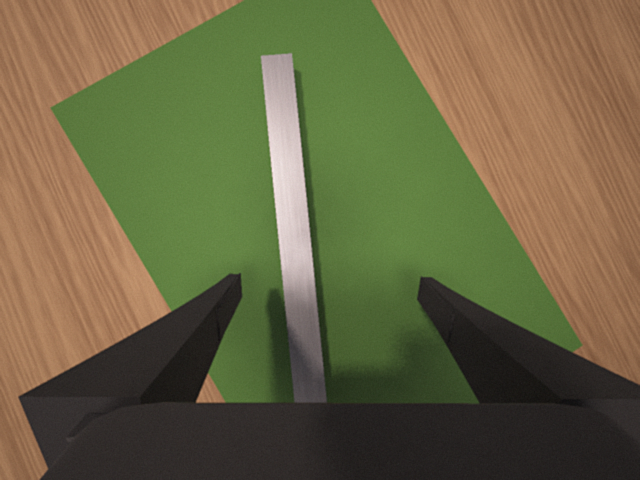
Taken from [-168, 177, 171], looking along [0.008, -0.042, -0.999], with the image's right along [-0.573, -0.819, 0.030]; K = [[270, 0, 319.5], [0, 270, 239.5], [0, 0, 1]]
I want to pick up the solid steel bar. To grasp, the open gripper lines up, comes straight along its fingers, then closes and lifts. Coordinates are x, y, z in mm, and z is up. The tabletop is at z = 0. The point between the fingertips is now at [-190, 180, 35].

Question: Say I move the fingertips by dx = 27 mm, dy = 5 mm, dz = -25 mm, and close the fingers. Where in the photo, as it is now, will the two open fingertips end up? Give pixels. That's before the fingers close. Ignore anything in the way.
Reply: [220, 246] and [370, 249]

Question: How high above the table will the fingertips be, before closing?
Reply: 10 mm

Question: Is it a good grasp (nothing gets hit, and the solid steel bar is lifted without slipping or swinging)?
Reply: Yes.
